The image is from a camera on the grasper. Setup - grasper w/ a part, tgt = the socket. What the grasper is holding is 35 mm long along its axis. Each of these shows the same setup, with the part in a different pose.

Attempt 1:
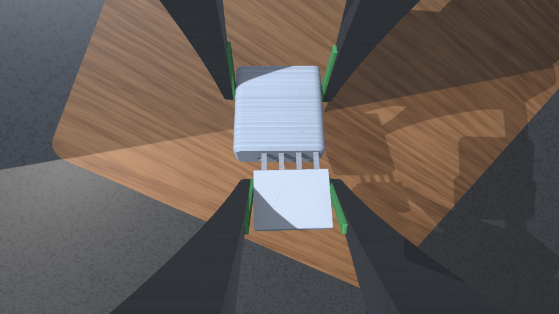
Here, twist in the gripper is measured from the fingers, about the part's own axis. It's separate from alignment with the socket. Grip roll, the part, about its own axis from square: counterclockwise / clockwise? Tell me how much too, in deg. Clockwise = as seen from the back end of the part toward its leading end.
0°
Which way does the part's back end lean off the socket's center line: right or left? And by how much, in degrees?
right, 1°
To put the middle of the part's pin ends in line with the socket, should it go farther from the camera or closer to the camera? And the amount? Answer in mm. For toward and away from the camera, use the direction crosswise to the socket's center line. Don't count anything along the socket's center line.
farther, 9 mm
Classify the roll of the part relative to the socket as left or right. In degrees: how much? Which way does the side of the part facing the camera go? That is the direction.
0°
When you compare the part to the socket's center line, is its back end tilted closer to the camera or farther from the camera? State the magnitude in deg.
0°
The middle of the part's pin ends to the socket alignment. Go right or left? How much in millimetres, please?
left, 2 mm

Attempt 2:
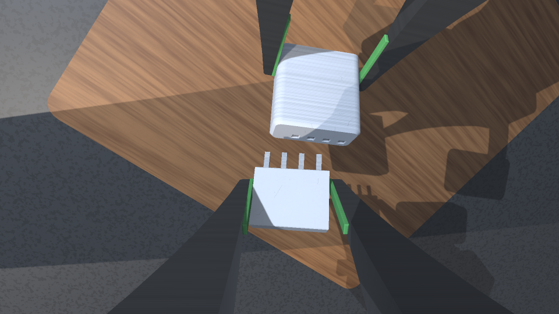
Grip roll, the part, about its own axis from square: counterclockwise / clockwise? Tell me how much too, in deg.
counterclockwise, 4°
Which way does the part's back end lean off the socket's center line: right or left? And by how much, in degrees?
0°
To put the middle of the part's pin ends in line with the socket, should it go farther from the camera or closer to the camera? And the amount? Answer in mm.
farther, 9 mm
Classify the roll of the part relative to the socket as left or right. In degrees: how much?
left, 12°
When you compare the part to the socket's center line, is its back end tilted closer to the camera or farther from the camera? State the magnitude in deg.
closer, 3°
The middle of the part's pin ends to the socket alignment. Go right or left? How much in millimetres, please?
right, 12 mm

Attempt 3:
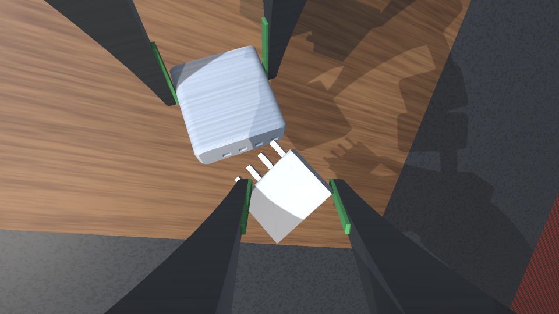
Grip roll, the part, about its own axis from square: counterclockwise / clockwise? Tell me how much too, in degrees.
counterclockwise, 24°
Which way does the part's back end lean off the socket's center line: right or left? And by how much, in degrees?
right, 21°
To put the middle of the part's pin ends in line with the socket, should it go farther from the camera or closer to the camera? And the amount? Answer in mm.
farther, 4 mm
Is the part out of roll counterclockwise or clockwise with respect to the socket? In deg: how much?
counterclockwise, 28°
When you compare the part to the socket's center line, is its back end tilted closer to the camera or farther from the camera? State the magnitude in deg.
farther, 3°
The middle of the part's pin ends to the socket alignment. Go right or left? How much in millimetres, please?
right, 1 mm

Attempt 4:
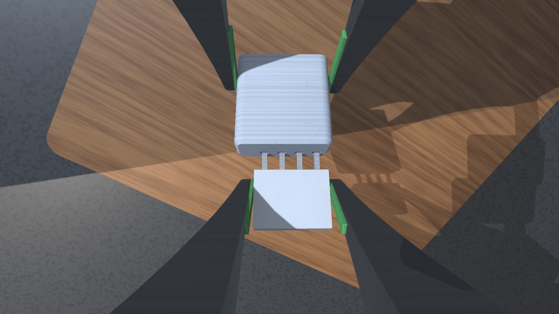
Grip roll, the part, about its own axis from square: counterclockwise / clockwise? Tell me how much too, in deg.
0°
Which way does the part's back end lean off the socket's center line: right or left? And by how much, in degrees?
0°
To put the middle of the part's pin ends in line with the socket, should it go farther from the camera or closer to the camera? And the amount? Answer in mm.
0 mm
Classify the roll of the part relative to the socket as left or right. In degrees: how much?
0°
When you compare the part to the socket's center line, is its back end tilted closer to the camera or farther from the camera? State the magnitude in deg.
0°
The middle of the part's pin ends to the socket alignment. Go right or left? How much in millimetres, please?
0 mm

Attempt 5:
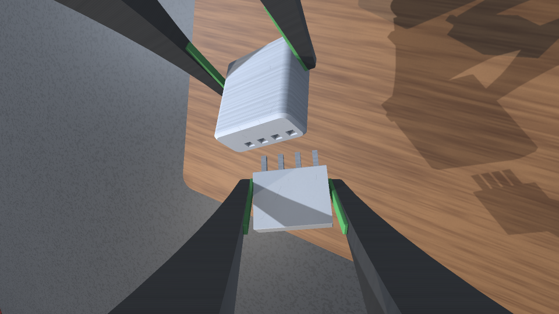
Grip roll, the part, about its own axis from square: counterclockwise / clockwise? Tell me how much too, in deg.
counterclockwise, 10°
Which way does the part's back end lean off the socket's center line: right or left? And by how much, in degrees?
right, 7°
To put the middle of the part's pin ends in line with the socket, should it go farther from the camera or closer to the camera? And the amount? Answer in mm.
closer, 6 mm
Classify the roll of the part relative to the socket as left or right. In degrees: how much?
right, 26°
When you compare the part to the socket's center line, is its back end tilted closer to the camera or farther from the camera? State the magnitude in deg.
farther, 2°
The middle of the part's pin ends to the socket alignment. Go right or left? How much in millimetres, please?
left, 10 mm

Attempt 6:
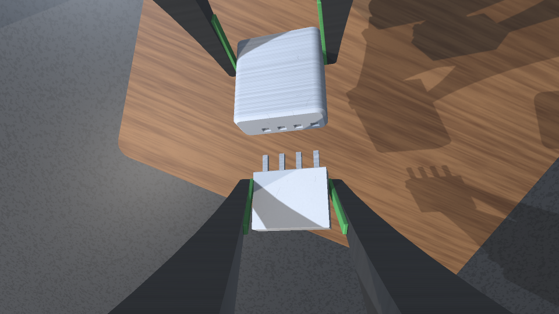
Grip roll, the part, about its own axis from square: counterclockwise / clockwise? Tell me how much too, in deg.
counterclockwise, 15°
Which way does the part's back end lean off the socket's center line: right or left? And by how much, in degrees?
0°
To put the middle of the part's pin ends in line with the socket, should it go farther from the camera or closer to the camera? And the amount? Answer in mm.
0 mm
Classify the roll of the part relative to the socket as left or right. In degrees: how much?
0°
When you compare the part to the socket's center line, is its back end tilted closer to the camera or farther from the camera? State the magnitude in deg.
0°
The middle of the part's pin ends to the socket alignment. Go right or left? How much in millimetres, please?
0 mm

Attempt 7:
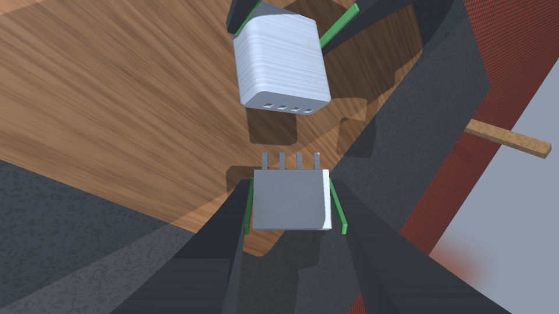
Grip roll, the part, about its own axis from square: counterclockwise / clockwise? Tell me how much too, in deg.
0°
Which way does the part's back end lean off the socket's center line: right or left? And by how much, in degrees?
left, 7°
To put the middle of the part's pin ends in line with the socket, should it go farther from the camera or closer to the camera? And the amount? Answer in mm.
farther, 1 mm
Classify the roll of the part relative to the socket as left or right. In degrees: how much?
left, 33°
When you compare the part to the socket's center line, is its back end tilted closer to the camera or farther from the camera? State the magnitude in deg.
closer, 6°
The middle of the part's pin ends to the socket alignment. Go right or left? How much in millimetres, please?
right, 3 mm
